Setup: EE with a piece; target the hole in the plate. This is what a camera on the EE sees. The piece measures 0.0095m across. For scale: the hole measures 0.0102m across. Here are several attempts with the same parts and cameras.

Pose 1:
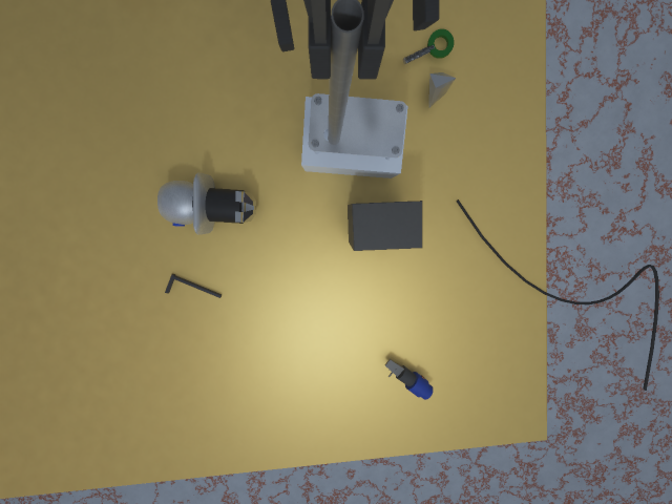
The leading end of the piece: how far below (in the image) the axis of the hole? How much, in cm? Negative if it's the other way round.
0.3
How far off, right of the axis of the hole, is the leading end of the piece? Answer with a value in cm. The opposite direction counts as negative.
0.3
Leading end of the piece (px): (333, 138)
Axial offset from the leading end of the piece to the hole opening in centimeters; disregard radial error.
Can't tell exactly from nearly end-on: roughly 0 to 2.3 cm. A look from the side would help.

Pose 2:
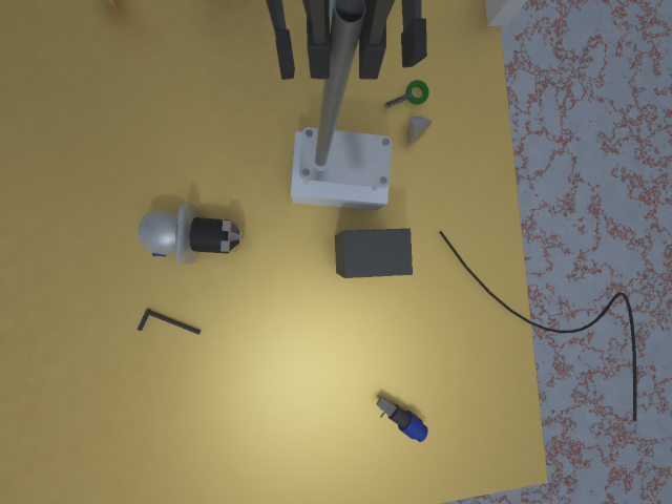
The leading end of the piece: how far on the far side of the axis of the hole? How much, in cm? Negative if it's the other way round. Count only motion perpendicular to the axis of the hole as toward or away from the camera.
0.2
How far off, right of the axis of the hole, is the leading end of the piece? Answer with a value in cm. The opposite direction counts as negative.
0.0
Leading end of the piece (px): (320, 160)
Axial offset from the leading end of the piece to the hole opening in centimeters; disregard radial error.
Can't tell exactly at this size: roughly 0.4 to 3 cm. A closer look would settle it.

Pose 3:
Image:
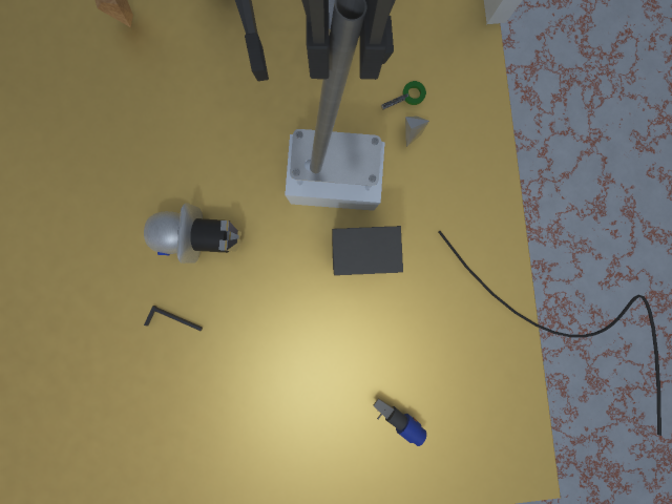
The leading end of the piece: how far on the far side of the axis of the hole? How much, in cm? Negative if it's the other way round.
-0.8
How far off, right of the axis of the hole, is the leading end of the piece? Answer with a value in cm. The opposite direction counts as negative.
0.4
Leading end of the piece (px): (315, 167)
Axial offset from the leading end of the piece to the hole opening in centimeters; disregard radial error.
Can't tell exactly at this size: roughly 1.1 to 3.8 cm. A closer look would settle it.

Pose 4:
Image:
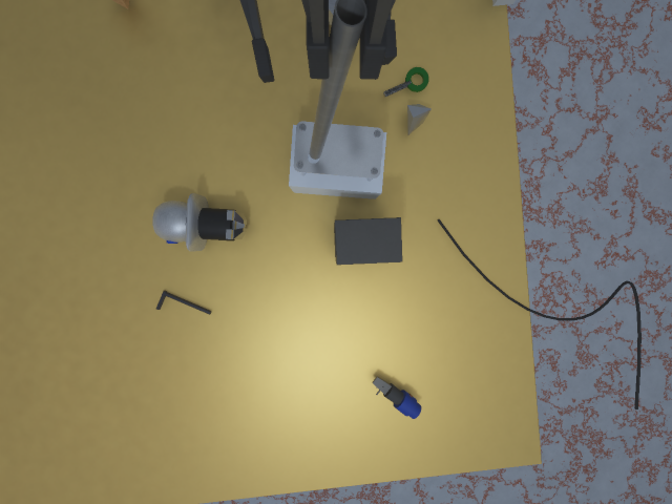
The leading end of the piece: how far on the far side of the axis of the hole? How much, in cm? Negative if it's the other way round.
-0.3
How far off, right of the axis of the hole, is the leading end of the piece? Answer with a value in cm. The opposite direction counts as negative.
0.2
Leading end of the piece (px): (315, 153)
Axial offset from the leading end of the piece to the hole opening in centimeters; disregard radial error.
Can't tell exactly at this size: roughly 1.7 to 4.5 cm. A closer look would settle it.

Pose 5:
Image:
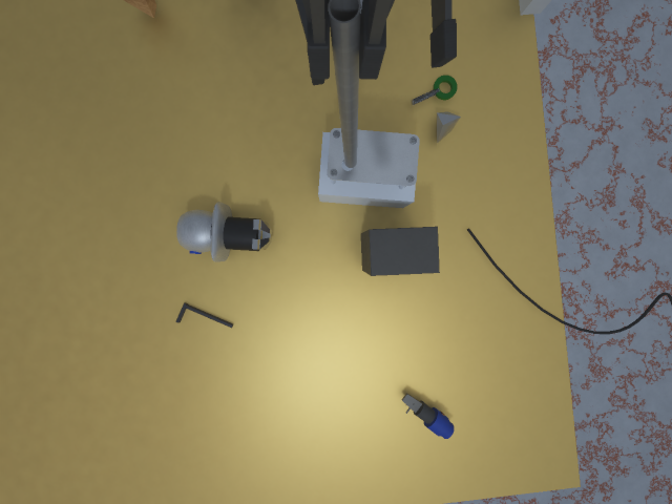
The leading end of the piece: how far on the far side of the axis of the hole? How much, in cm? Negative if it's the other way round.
-0.1
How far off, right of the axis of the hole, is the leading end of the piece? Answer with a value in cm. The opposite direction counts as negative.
0.2
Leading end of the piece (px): (350, 162)
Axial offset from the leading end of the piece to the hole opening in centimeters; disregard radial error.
Can't tell exactly at this size: roughly 0.8 to 3.5 cm. A closer look would settle it.

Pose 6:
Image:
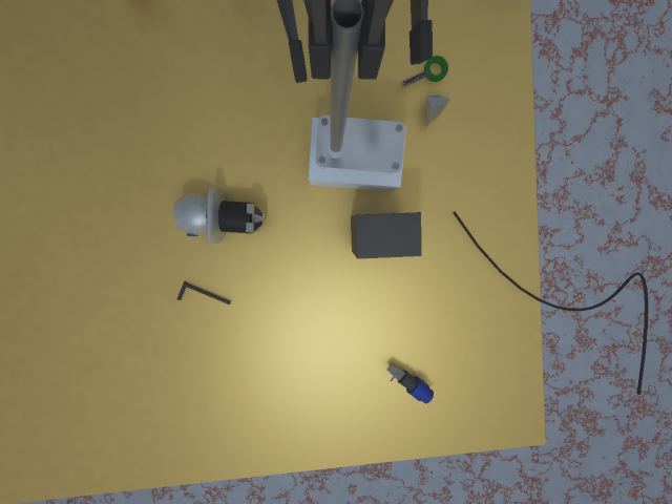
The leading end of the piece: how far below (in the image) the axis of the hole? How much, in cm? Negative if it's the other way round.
0.0
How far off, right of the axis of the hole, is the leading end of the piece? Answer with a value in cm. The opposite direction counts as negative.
0.0
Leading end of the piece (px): (336, 146)
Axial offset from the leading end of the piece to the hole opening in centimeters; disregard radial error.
Can't tell exactly from nearly end-on: roughly 1.7 to 4.5 cm. A look from the side would help.

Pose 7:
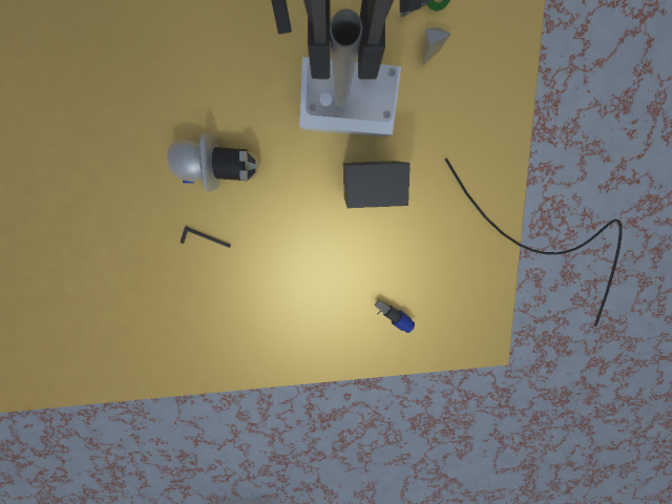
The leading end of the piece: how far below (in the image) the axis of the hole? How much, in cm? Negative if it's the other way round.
0.5
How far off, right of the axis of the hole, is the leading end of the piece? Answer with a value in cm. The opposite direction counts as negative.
1.2
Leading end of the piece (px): (341, 100)
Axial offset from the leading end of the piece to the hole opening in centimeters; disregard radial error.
Can't tell exactly from nearly end-on: roughly 2.3 to 5.2 cm. A look from the side would help.

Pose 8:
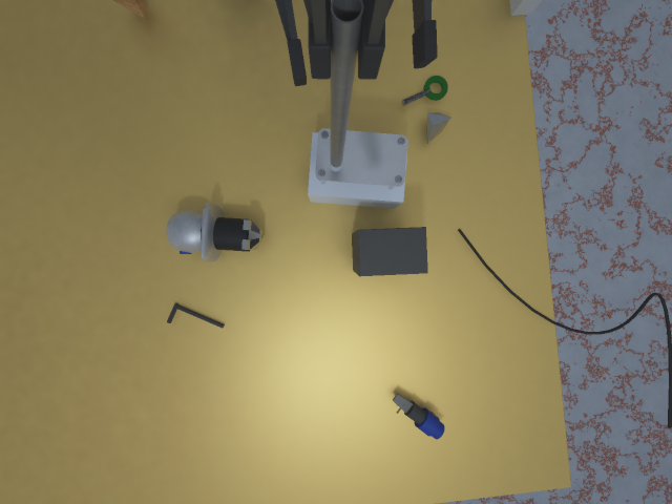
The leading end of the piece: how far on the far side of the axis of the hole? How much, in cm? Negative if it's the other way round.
0.0
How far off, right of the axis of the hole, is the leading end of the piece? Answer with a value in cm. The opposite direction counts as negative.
0.0
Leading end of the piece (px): (336, 161)
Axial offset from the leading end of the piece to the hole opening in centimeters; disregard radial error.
Can't tell exactly at this size: roughly 0.8 to 3.5 cm. A closer look would settle it.
